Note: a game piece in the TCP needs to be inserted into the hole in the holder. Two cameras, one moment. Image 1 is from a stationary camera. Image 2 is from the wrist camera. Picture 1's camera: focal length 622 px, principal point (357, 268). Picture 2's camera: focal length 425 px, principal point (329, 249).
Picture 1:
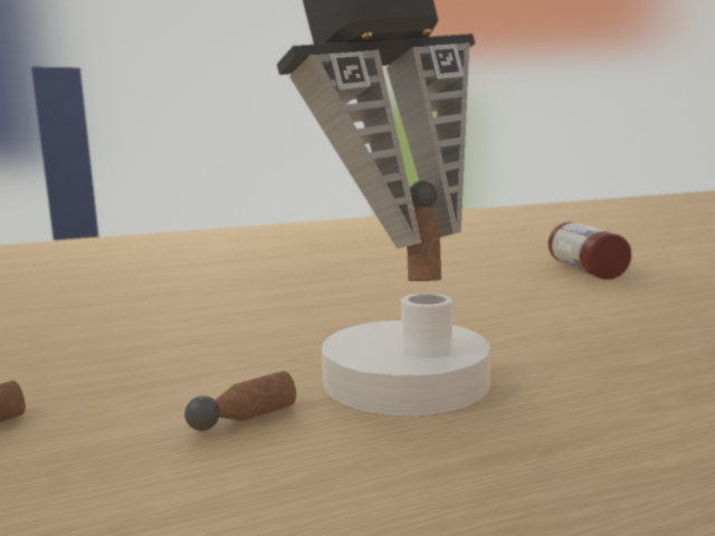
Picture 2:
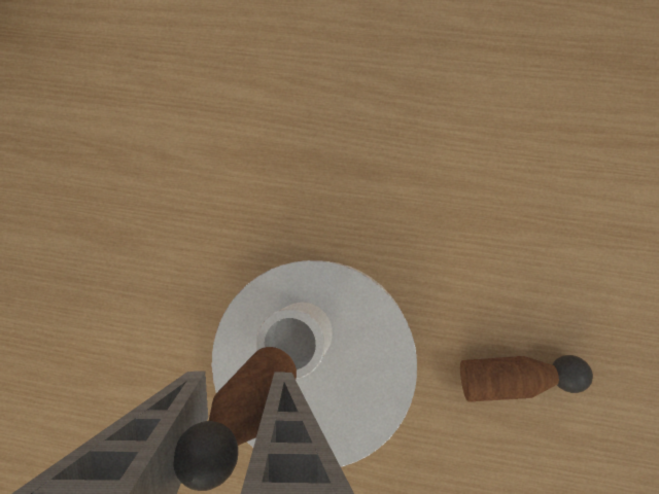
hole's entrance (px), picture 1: (427, 299)
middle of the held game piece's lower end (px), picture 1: (424, 280)
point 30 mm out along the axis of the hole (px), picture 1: (426, 238)
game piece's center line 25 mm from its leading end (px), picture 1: (423, 230)
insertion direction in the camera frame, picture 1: [0.02, 0.98, 0.20]
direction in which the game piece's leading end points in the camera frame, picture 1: [0.02, 1.00, -0.08]
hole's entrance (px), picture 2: (289, 344)
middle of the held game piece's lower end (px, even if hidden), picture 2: (273, 369)
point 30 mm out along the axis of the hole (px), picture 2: (268, 364)
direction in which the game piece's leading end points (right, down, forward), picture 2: [0.25, -0.21, 0.95]
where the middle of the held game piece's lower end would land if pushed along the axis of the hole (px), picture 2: (278, 364)
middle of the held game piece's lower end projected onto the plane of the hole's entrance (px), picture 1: (424, 295)
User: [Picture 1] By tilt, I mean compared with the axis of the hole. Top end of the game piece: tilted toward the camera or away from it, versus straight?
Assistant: Away
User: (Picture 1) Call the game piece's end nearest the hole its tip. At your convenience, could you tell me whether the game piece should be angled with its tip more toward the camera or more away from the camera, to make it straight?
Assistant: Away
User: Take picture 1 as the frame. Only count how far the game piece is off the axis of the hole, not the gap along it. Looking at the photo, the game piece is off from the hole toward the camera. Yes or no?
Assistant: No
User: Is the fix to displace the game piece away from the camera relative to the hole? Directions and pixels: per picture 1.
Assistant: No
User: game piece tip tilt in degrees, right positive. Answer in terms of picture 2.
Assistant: 8
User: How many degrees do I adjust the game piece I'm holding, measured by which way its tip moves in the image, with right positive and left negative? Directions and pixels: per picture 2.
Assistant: -8°
